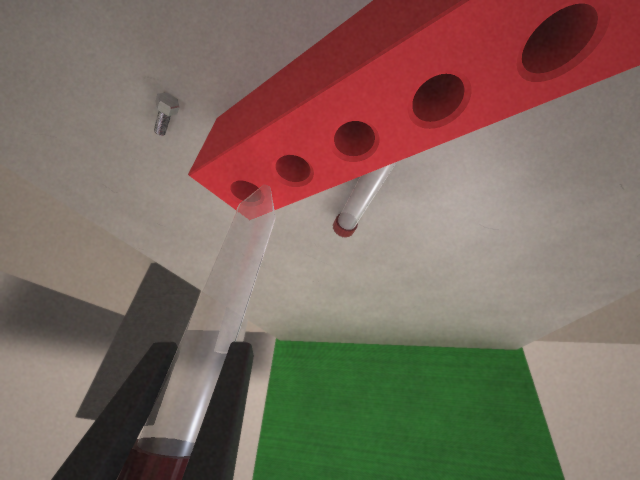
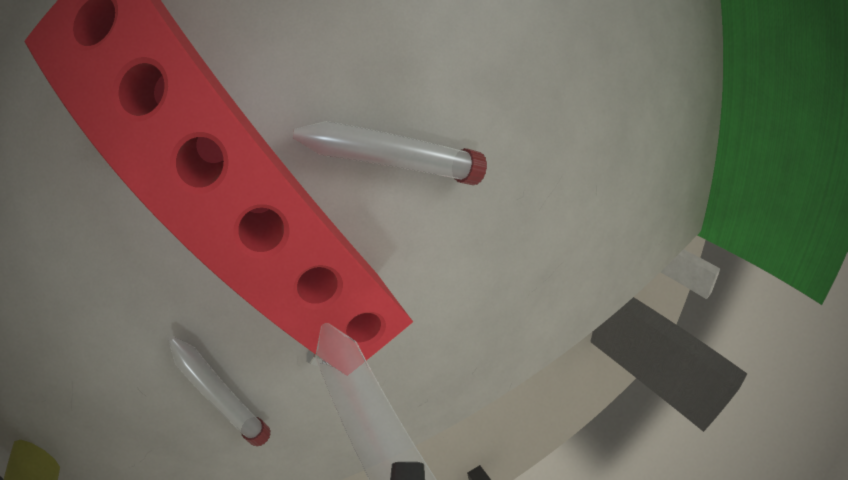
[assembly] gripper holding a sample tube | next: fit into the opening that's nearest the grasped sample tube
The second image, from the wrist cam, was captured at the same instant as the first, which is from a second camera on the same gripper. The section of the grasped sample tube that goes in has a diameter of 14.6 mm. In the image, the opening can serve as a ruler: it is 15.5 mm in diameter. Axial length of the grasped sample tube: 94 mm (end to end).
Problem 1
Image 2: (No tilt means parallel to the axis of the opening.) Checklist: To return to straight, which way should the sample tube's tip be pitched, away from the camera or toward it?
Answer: The tip should be pitched 5° away from the camera.
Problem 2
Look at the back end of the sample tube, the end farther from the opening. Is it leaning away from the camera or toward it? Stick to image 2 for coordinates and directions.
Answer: Away
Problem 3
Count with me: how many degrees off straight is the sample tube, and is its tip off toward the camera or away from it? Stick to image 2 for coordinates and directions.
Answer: 5 degrees, toward the camera.
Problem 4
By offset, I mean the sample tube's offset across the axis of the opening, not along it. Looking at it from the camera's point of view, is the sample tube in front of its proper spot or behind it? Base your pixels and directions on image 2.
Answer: behind
